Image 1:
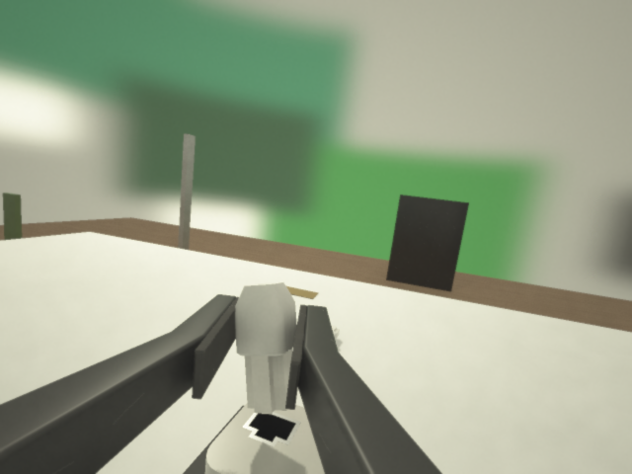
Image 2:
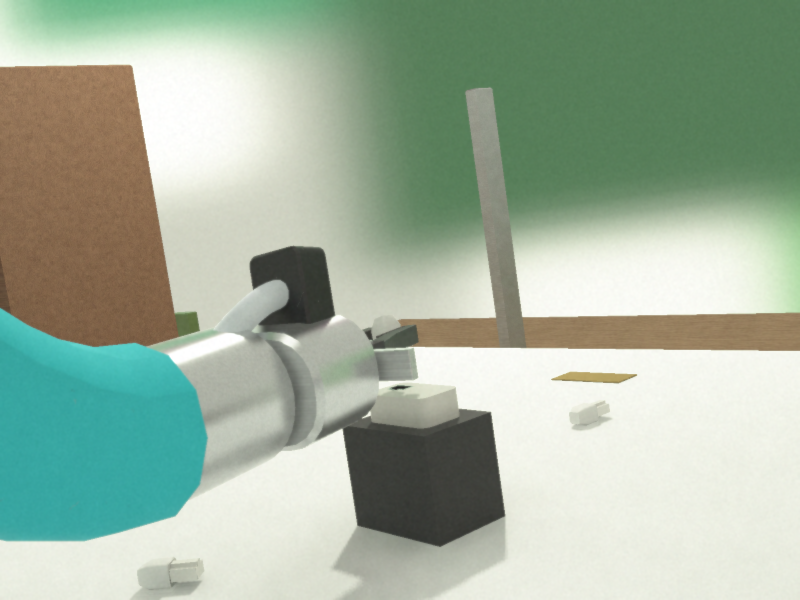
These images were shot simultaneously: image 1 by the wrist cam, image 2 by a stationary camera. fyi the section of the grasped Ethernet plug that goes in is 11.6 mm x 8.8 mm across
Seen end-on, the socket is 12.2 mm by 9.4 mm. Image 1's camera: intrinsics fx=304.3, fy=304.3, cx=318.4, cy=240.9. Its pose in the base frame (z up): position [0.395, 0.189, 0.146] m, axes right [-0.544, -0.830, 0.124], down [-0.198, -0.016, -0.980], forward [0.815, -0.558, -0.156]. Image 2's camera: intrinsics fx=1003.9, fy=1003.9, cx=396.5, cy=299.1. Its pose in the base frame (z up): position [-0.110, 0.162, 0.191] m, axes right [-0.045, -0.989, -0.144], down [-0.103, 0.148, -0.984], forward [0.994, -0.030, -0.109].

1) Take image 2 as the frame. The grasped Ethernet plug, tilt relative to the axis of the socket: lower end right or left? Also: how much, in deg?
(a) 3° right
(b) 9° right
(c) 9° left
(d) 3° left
a
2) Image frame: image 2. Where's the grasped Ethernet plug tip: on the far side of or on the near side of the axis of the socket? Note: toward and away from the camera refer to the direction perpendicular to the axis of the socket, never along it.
near side
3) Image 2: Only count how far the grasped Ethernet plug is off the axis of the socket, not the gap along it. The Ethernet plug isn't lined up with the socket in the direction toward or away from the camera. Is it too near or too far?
Too near
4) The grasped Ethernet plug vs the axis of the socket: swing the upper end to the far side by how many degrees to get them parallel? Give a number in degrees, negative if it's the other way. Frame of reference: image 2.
-18
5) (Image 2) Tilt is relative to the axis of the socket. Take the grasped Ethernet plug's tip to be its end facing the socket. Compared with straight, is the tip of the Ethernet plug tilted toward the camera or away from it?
The tip is tilted 18° toward the camera.
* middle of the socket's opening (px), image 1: (272, 424)
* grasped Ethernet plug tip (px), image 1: (272, 404)
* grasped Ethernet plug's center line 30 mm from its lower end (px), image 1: (265, 295)
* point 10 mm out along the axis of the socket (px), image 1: (276, 394)
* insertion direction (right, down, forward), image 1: [-0.12, 0.98, 0.16]
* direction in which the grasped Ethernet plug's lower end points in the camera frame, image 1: [0.08, 0.99, -0.08]
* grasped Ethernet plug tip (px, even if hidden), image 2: (394, 373)
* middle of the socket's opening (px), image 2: (400, 387)
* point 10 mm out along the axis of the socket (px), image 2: (398, 370)
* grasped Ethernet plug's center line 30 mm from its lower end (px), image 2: (384, 322)
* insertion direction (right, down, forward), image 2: [0.14, 0.98, 0.11]
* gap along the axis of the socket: 9.4 mm
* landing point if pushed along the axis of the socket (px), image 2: (396, 388)
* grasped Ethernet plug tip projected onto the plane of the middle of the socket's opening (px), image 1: (268, 434)
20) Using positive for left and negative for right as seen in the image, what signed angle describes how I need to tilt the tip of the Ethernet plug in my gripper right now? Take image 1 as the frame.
11°
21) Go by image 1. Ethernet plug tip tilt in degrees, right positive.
11
